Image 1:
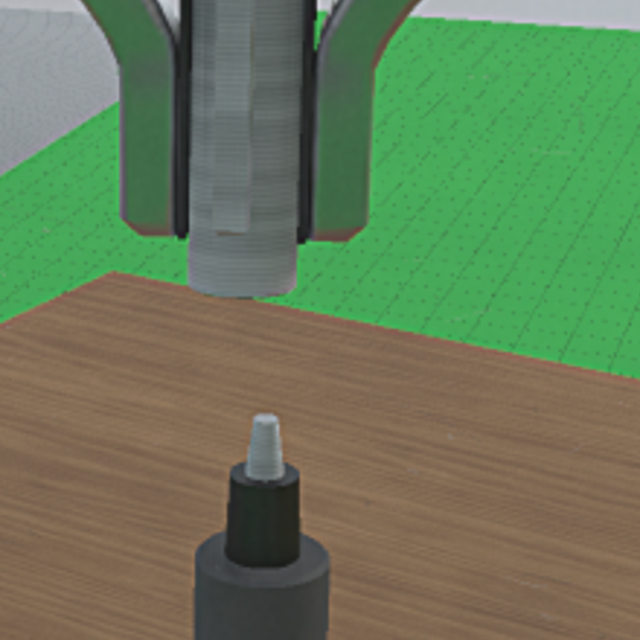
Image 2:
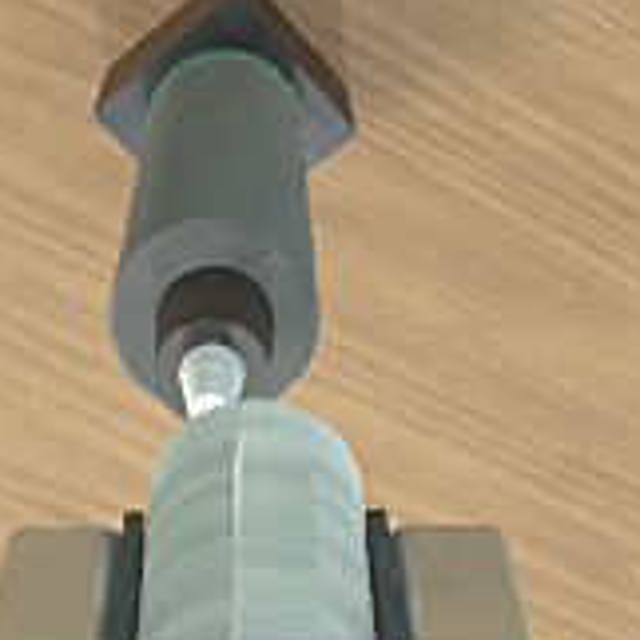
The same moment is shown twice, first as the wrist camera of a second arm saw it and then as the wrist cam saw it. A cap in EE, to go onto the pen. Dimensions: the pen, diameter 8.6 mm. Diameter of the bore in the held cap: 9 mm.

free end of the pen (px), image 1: (266, 418)
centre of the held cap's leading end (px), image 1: (241, 286)
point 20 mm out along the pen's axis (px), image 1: (270, 243)
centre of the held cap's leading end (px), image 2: (254, 489)
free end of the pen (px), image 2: (210, 412)
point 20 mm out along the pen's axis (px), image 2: (202, 563)
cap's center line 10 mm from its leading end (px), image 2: (255, 593)
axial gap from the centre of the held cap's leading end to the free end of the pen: 16 mm
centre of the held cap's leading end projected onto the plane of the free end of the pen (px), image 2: (254, 378)
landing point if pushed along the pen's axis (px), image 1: (238, 425)
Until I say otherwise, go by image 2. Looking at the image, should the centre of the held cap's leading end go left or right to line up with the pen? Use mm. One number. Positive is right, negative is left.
-3
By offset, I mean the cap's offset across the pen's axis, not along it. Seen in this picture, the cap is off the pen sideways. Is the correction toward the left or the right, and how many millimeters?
Toward the left, 3 mm
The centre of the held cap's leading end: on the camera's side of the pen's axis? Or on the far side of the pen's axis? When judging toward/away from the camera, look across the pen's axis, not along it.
camera's side
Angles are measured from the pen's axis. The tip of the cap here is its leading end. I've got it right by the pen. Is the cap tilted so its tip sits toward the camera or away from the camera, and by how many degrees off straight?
Tip toward the camera, 5°
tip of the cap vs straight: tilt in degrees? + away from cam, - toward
-5°
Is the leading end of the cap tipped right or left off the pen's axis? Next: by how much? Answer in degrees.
0°
